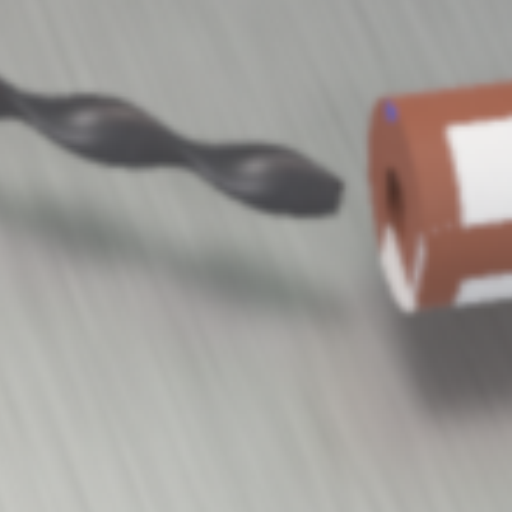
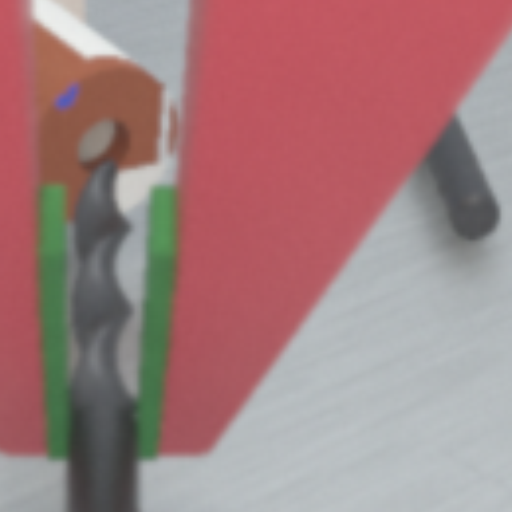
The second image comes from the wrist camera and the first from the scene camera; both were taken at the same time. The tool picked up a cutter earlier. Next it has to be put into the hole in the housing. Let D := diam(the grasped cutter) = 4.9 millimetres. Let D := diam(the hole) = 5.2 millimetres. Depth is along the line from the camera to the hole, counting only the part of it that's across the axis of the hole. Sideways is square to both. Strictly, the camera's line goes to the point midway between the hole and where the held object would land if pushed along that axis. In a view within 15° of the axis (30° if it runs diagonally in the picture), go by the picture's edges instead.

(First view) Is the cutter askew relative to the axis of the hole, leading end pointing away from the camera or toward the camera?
Toward
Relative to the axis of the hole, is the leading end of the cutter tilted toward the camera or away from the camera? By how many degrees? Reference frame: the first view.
Toward, 19°
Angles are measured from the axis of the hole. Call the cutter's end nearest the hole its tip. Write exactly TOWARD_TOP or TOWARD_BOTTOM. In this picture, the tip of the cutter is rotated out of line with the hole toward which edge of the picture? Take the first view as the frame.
TOWARD_BOTTOM
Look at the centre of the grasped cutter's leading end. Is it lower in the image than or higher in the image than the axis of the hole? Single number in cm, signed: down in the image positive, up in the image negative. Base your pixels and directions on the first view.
-0.09
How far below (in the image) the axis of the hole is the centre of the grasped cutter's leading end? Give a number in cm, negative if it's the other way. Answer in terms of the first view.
-0.09
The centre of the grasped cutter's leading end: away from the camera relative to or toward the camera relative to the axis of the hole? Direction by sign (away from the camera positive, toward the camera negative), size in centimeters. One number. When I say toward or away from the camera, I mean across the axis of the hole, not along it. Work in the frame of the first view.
0.23
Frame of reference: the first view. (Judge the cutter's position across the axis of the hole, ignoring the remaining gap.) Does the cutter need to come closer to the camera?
Yes.
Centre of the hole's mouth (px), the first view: x=395, y=204
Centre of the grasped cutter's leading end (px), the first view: x=339, y=198
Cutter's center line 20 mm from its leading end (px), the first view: x=64, y=118
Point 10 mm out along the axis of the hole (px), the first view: x=253, y=223
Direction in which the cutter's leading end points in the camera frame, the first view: [0.95, 0.29, -0.10]
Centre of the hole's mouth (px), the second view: x=104, y=147
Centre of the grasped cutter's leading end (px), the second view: x=102, y=182
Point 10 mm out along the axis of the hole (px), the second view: x=165, y=198
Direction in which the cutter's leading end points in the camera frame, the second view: [-0.01, -0.58, 0.81]
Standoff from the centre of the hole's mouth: 0.34 cm
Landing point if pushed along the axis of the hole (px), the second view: x=83, y=166
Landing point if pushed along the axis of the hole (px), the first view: x=385, y=192
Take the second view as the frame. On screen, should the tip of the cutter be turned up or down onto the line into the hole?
down
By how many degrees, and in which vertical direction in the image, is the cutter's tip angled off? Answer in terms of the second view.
21° up
